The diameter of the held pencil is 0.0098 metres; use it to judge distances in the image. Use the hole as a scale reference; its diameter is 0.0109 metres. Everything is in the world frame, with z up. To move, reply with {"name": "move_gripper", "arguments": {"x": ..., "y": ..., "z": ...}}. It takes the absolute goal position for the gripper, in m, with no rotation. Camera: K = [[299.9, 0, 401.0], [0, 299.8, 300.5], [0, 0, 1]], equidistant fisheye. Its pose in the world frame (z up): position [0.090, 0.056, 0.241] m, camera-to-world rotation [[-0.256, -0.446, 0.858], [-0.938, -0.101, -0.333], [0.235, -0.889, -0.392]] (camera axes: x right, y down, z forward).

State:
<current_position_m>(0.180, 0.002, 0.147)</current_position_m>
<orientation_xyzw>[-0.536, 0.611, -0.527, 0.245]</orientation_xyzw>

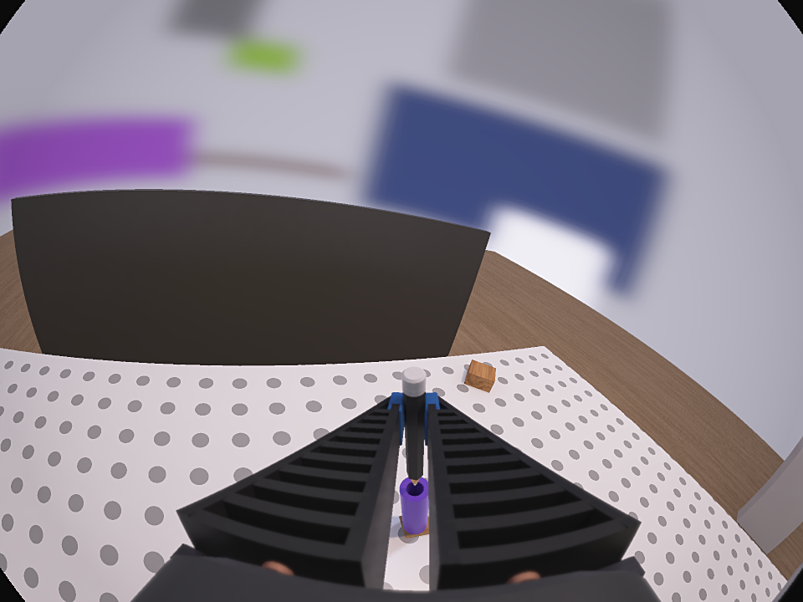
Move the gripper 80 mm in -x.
{"name": "move_gripper", "arguments": {"x": 0.100, "y": 0.002, "z": 0.147}}
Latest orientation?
[-0.536, 0.611, -0.527, 0.245]
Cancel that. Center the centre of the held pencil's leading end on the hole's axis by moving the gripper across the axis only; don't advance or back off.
{"name": "move_gripper", "arguments": {"x": 0.180, "y": 0.002, "z": 0.147}}
